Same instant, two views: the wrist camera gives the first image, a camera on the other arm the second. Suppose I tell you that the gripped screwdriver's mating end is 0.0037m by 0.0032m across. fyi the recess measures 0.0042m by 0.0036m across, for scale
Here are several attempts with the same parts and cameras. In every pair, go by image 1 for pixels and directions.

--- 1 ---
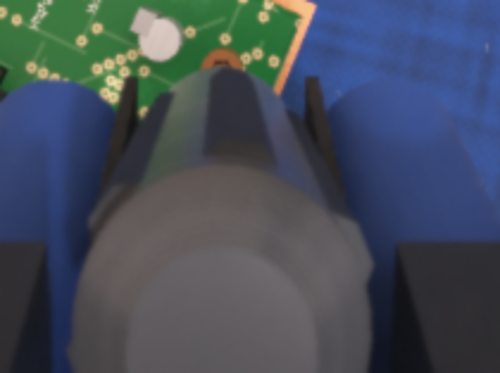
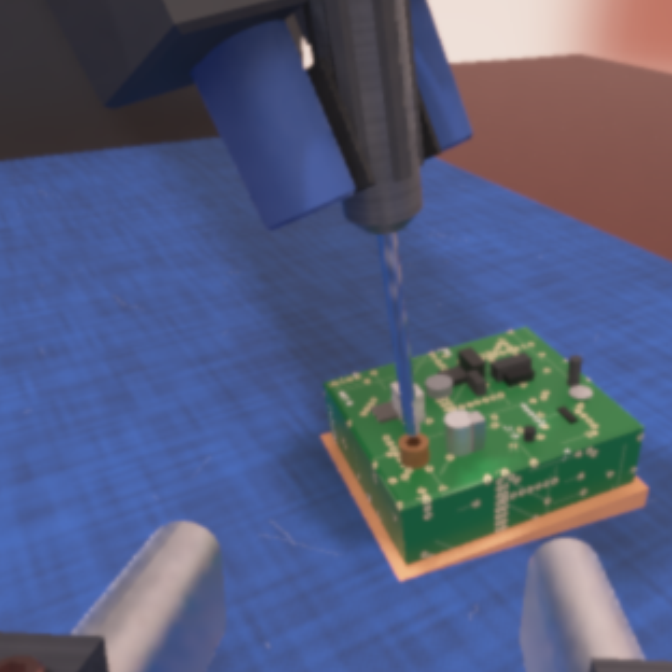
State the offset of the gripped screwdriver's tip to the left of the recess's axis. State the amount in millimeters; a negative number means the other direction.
-0.1
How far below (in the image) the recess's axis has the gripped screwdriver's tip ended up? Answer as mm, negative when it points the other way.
0.0
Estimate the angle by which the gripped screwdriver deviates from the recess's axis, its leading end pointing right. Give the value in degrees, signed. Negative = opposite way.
-3
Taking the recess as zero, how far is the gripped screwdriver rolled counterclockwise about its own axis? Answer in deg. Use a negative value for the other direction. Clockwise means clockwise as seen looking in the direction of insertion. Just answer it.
8

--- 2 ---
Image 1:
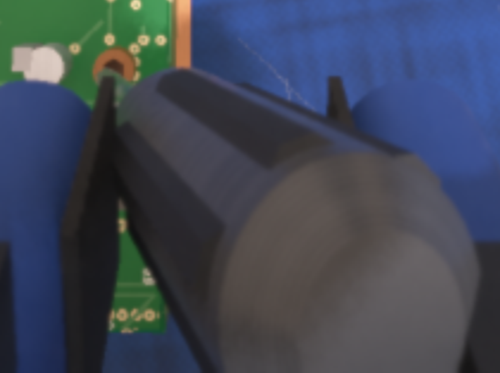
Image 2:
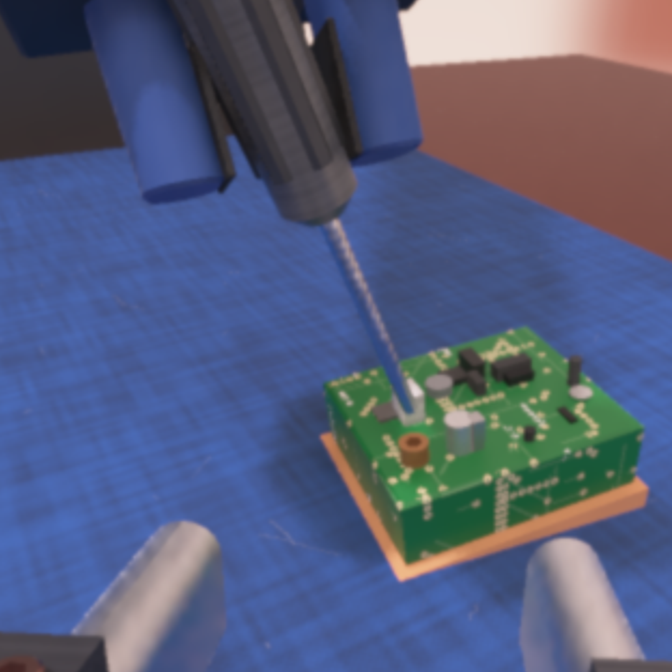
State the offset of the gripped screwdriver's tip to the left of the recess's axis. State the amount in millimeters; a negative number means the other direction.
0.0
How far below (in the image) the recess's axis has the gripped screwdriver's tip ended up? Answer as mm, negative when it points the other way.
0.1
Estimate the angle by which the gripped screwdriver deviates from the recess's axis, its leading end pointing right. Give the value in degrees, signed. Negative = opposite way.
-16
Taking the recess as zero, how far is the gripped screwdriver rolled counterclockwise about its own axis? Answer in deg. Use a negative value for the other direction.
9

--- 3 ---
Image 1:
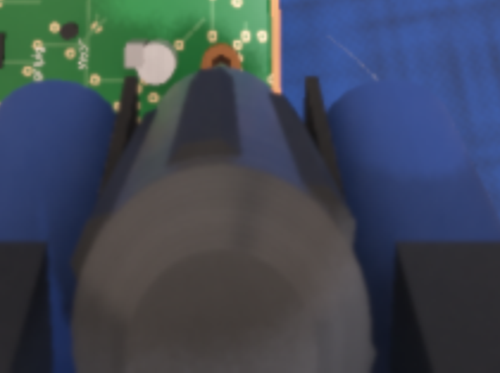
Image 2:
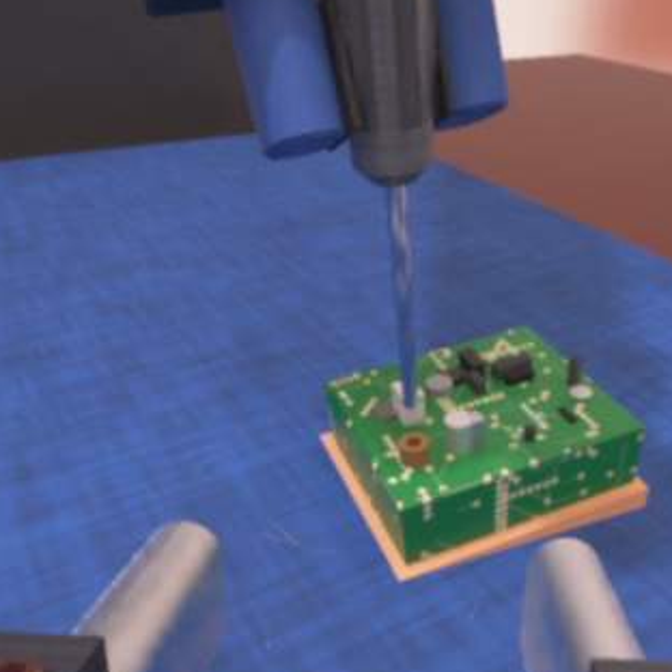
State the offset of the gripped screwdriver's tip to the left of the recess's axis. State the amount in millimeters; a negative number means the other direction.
0.0
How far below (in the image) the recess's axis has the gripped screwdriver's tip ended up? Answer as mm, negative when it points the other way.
0.0
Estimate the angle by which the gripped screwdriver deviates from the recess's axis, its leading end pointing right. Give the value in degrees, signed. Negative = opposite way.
0

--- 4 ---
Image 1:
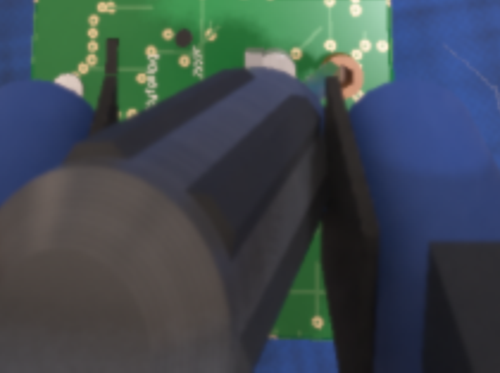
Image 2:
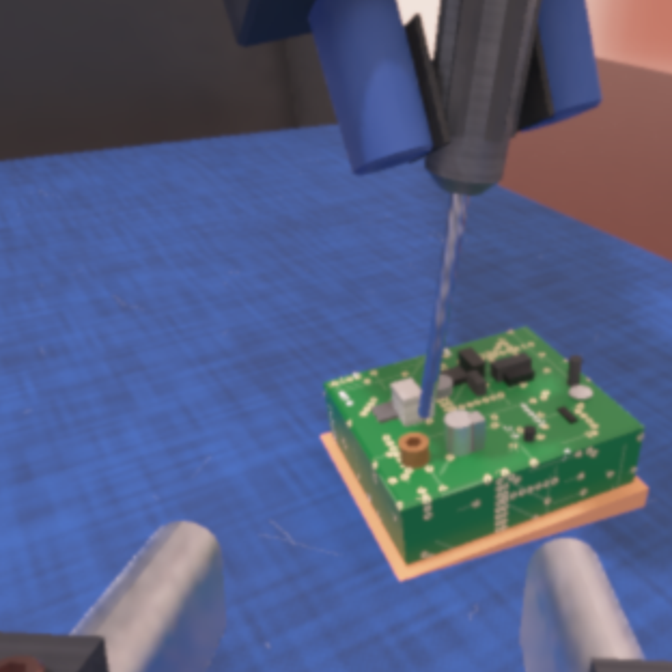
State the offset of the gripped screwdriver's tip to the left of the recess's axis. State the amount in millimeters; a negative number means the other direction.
2.6
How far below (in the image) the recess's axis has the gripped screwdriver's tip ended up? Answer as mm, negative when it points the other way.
-1.8
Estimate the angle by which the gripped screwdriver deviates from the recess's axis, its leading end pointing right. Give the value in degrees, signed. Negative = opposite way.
12
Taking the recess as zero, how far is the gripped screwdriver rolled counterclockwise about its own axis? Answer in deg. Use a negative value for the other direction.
0
